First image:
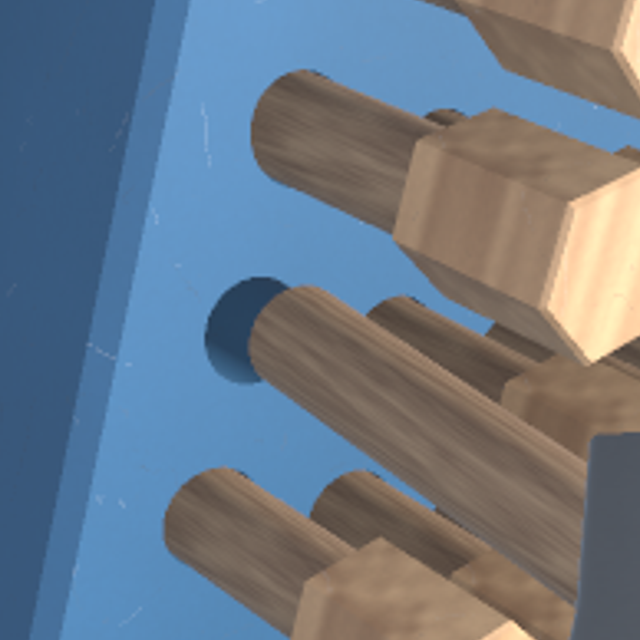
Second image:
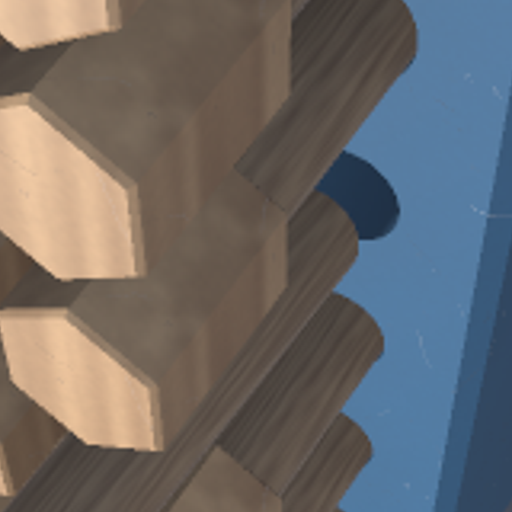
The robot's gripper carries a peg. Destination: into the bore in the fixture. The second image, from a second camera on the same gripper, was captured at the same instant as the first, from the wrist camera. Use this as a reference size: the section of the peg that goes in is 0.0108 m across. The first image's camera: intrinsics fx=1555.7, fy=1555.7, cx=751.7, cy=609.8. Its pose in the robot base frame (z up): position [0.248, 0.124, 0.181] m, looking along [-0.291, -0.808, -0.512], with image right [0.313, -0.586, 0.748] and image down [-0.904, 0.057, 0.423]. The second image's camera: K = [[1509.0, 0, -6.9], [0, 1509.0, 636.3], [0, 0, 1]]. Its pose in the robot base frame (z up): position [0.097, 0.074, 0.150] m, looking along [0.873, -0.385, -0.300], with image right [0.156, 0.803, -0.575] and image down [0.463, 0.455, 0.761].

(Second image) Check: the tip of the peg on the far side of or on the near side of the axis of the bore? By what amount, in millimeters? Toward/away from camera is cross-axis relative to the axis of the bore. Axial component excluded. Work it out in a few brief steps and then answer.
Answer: The second image: tip at (309,230), bore at (347,195)
The first image: tip at (297,336), bore at (255,331)
Let g be the gap along the axis, d the offset away from the second image's camera, and s the offset to the right in the second image
s ≈ -0.8 mm
In the second image it looks 4.7 mm out along the axis: 0.79 g + 0.62 d = 4.7
In the first image it looks -1.6 mm across the axis (down is positive): -1.0 d - 0.06 s = -1.6
Solving: g = 4.7 mm, d = 1.6 mm
=> Far side, 1.6 mm

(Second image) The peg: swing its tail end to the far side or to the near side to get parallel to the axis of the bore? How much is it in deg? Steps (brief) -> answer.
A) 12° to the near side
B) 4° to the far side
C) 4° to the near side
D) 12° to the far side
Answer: Tip at (309,230)
30 mm back along its center line: (142,437)
If it were straight, that would be at (143,452)
The difference has a component of 10.3 px to the near side
At about 4.96 px/mm, that's 10.3 / 4.96 = 2.1 mm
Its tail end leans asin(2.1 / 30) = 4° that way, so its tip points to the far side
=> B

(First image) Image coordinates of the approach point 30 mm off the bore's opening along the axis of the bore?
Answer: (448,440)

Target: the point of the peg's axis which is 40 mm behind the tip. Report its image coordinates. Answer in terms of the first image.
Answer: (563,522)

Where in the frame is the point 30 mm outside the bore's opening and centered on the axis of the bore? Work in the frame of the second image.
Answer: (183,414)

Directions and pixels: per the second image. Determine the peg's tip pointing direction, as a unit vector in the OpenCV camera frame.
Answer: [0.59, -0.72, 0.37]

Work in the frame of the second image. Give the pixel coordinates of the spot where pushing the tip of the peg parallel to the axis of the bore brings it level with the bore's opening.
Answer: (333,198)

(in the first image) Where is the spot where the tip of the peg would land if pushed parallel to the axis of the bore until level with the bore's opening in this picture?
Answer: (269,321)

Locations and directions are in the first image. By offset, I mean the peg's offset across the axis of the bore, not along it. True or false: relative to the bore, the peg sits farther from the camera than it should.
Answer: True

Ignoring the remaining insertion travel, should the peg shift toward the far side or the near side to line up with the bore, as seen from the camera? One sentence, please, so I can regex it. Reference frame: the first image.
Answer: It should shift toward the near side.

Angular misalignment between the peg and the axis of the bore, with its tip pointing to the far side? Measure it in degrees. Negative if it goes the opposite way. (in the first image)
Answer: -1
